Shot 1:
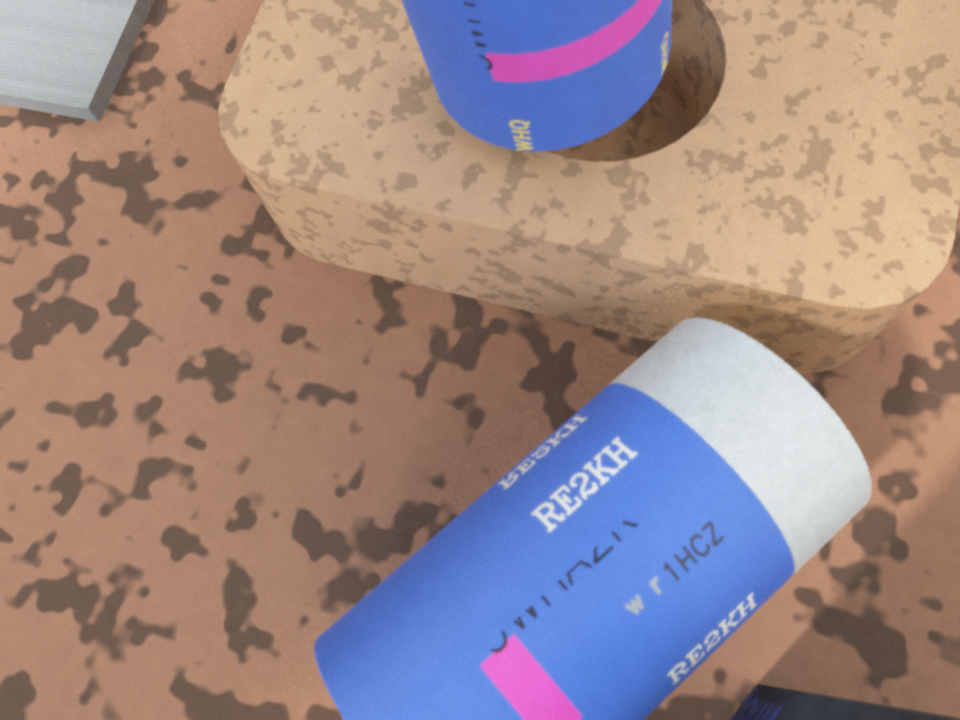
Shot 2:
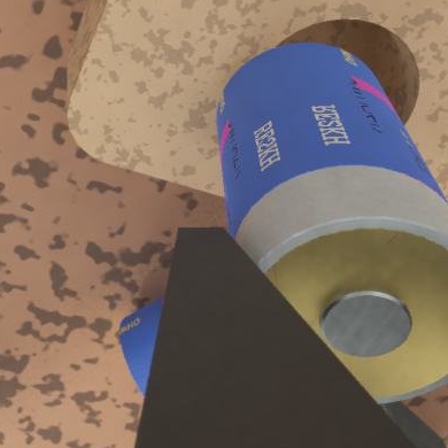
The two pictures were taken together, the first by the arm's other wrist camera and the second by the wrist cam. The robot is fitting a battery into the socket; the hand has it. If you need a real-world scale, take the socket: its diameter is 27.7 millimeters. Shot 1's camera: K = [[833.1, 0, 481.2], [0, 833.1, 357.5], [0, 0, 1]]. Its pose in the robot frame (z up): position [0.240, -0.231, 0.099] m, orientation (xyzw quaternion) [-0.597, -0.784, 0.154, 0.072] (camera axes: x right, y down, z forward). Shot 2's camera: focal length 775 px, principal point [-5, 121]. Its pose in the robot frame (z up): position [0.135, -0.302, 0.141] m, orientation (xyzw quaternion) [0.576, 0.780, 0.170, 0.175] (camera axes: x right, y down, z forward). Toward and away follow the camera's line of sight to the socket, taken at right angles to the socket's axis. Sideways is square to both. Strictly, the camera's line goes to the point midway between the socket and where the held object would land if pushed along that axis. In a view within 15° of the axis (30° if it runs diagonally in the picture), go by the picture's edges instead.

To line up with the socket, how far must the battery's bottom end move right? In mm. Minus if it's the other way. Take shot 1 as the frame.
5.9
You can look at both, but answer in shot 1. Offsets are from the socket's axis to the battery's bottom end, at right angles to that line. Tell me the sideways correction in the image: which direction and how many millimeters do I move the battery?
Right, 5.9 mm
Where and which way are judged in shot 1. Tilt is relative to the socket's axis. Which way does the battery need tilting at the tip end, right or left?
Left
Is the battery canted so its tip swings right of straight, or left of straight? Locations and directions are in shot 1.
Right
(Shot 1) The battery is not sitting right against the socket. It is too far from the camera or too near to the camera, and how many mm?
Too near to the camera, by 2.3 mm.
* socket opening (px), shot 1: [601, 55]
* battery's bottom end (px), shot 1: [548, 50]
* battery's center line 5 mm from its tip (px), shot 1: [542, 17]
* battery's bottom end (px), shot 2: [298, 115]
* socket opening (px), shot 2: [331, 97]
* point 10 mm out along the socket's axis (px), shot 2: [351, 125]
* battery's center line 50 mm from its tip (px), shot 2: [363, 318]
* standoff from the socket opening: 3.5 mm
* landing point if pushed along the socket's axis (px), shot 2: [292, 105]
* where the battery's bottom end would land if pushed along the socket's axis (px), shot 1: [548, 71]
